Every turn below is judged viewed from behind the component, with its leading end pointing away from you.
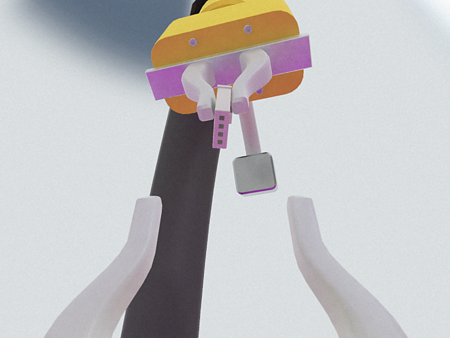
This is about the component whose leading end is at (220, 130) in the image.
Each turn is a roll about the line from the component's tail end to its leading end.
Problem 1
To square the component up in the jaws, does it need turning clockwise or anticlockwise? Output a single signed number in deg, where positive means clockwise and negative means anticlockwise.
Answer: 18
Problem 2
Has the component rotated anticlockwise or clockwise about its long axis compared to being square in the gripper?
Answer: Anticlockwise
